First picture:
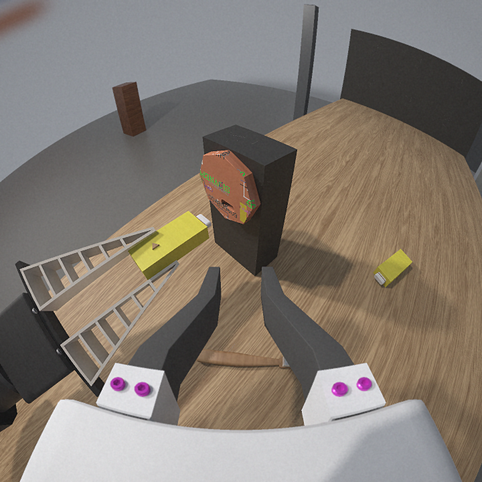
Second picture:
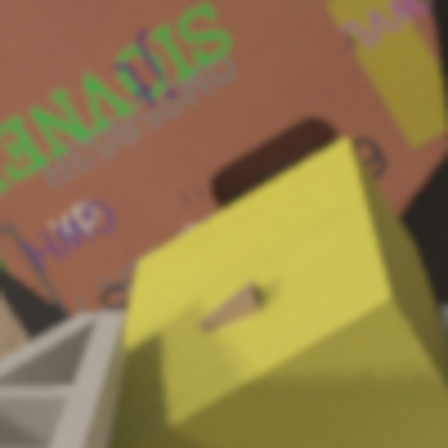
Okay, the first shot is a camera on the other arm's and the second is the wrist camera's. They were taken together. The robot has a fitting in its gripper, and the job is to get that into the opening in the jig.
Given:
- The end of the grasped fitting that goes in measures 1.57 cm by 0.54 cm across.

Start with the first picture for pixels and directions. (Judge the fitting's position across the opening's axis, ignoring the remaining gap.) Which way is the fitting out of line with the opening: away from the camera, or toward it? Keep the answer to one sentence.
It is out of line away from the camera.

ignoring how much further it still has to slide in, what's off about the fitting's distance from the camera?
it's too far

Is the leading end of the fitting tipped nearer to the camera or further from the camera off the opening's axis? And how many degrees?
0°

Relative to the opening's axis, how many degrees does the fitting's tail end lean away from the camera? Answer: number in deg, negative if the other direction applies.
0

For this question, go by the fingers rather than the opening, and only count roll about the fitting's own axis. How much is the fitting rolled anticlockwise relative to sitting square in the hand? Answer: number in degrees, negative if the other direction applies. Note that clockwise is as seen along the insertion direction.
31
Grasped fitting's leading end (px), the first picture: (205, 219)
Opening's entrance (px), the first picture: (227, 205)
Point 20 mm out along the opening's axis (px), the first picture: (209, 216)
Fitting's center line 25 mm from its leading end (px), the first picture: (181, 235)
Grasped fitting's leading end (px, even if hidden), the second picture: (275, 236)
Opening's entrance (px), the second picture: (275, 167)
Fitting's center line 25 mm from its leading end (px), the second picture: (279, 300)
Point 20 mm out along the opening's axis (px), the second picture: (277, 205)
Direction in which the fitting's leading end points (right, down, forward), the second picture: [0.00, -0.21, 0.98]
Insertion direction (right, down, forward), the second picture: [0.00, -0.21, 0.98]
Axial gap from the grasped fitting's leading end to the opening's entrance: 23.2 mm
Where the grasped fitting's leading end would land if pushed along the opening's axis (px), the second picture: (272, 188)
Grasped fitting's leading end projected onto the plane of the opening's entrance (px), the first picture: (226, 206)
